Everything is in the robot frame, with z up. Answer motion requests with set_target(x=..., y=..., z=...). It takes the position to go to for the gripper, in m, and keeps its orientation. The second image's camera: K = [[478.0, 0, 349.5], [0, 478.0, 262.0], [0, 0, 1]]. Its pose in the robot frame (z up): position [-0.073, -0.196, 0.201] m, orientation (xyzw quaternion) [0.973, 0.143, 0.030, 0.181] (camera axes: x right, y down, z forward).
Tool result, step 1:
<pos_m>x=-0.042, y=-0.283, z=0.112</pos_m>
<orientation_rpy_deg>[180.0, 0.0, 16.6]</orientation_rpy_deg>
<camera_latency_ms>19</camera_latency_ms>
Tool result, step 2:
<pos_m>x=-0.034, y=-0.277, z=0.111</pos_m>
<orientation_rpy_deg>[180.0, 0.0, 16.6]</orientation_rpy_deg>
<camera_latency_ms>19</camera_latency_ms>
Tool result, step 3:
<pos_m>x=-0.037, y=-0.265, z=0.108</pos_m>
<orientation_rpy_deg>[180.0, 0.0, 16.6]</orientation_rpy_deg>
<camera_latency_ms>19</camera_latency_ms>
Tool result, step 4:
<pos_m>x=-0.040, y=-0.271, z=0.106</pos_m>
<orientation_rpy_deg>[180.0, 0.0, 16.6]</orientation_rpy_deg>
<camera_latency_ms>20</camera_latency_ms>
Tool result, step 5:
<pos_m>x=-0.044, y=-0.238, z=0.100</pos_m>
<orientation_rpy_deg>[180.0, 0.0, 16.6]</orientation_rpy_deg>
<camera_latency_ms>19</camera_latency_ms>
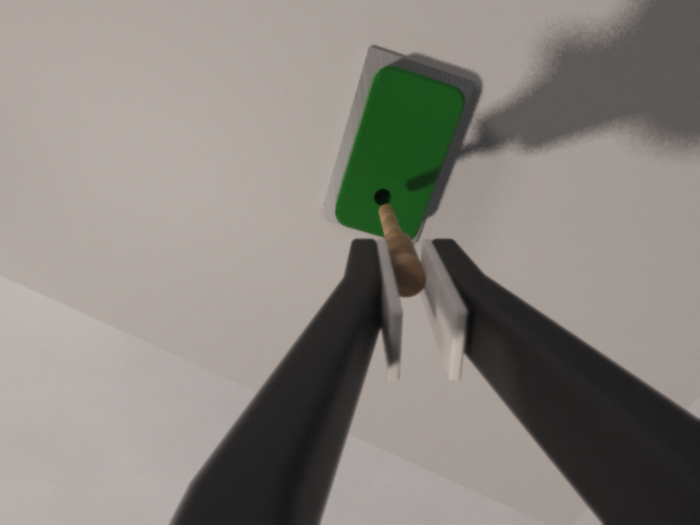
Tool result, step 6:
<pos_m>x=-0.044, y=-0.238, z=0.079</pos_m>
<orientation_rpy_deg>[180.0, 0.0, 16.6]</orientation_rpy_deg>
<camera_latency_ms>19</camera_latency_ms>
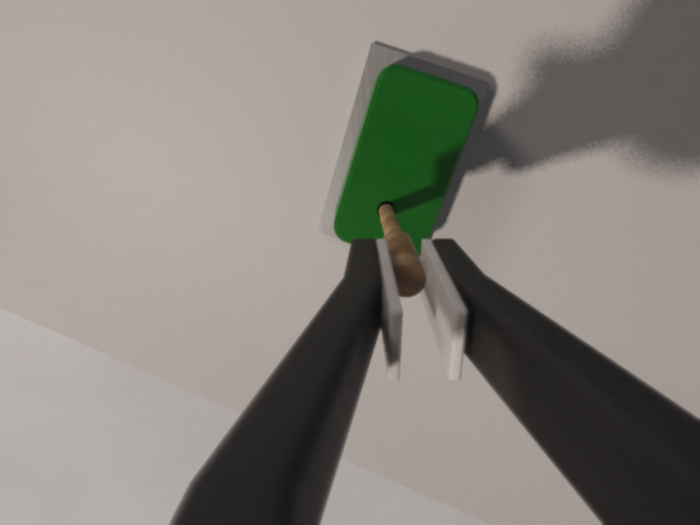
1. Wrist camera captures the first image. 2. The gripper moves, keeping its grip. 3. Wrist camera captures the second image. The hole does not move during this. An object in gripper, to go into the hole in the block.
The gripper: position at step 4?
x=-0.040, y=-0.271, z=0.106
